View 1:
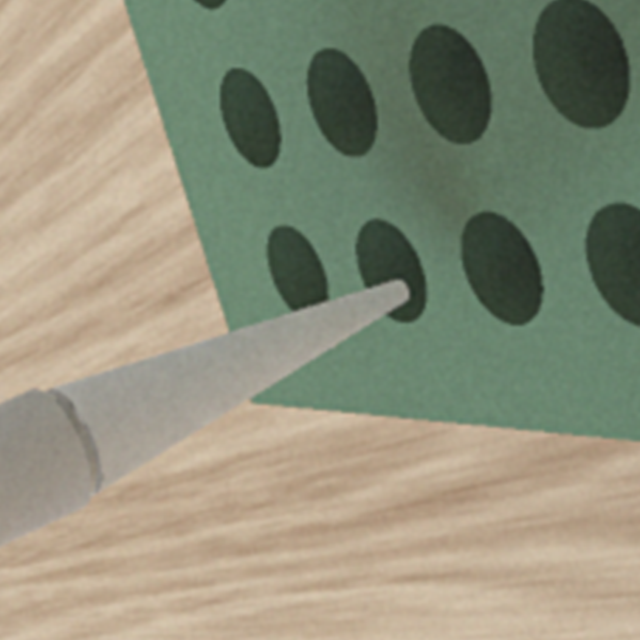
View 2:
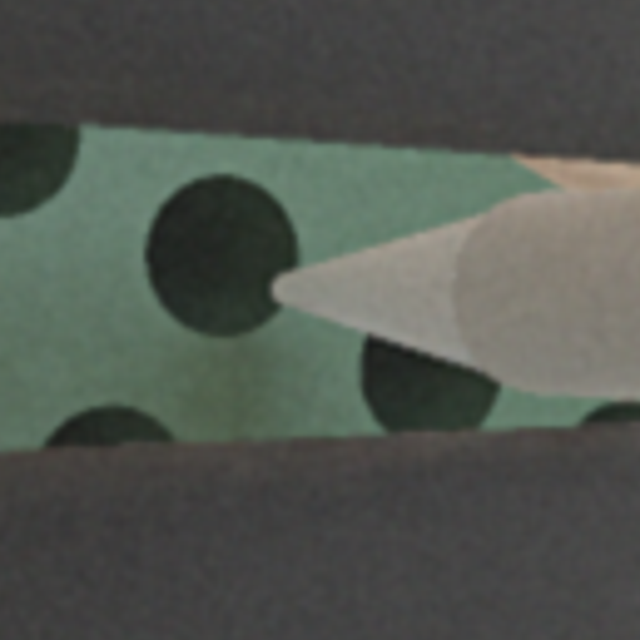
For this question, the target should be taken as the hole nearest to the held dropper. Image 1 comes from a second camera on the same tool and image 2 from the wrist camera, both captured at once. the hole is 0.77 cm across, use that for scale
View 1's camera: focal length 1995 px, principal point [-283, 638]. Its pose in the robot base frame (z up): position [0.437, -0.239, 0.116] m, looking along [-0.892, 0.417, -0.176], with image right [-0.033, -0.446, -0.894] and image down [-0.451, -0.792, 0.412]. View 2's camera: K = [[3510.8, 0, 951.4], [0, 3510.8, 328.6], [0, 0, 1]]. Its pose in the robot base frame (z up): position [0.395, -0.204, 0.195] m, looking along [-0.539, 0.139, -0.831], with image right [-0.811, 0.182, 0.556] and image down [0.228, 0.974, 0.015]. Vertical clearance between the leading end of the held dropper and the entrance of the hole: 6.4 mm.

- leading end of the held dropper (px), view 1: [401, 290]
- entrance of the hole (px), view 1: [501, 268]
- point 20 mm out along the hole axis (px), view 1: [232, 392]
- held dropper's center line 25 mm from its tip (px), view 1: [59, 447]
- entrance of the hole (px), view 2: [223, 255]
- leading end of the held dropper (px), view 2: [287, 289]
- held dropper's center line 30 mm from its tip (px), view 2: [600, 293]
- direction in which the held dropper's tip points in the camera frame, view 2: [-0.56, -0.01, 0.83]
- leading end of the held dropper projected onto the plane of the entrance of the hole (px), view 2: [233, 288]
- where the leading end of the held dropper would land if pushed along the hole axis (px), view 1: [484, 252]
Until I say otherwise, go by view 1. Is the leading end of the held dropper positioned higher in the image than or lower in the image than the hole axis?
higher
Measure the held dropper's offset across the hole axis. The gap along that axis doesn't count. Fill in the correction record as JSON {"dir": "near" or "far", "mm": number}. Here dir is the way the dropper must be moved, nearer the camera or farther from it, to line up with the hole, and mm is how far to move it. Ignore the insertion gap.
{"dir": "near", "mm": 1}
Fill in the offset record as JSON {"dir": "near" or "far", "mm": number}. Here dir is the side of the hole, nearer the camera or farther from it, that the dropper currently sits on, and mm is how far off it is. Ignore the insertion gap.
{"dir": "far", "mm": 1}
